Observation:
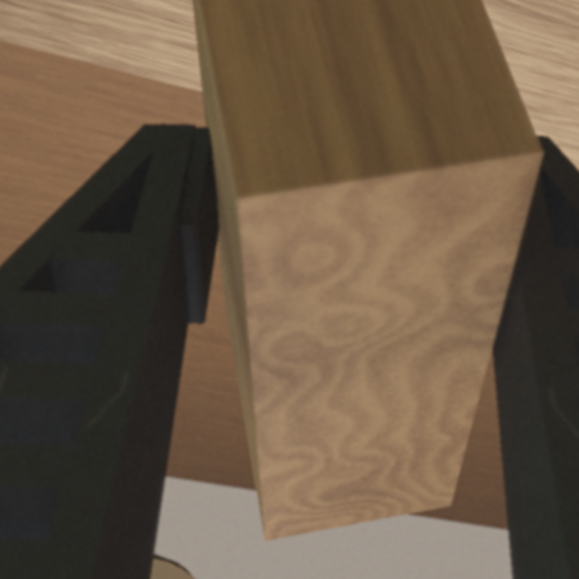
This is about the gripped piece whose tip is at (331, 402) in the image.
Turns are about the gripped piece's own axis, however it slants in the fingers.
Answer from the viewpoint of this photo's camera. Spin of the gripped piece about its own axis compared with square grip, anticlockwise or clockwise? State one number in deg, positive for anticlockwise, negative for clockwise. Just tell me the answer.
13
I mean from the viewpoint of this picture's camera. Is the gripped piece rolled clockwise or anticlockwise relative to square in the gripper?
anticlockwise
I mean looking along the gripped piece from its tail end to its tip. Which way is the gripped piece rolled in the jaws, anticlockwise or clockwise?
anticlockwise
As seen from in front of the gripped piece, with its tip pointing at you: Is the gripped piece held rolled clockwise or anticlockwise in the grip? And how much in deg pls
clockwise, 13 deg
